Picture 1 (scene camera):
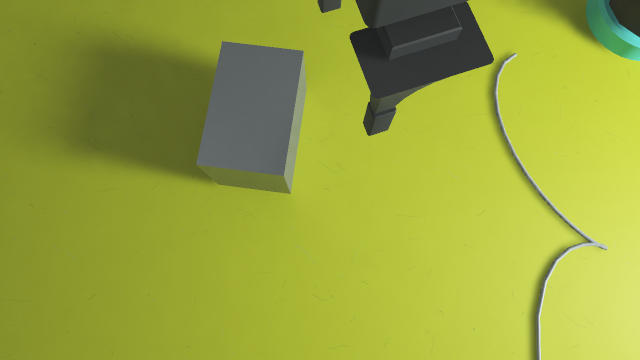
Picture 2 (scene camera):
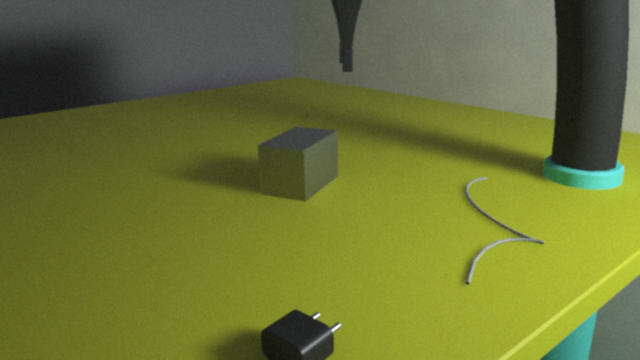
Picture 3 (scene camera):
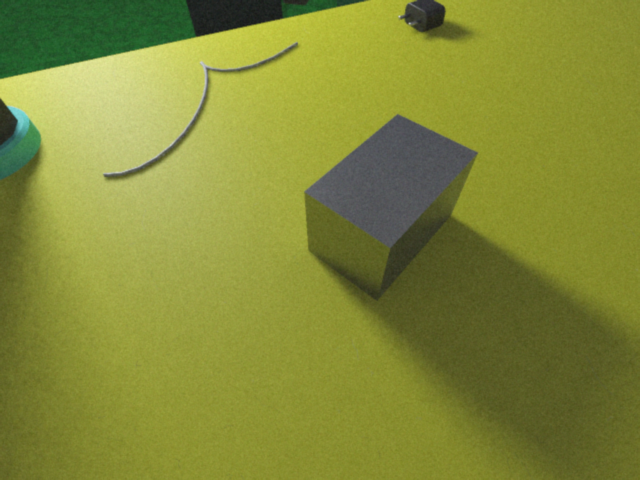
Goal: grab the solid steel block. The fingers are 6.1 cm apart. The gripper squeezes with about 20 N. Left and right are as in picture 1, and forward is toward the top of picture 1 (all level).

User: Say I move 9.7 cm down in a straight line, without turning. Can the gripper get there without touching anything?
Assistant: Yes
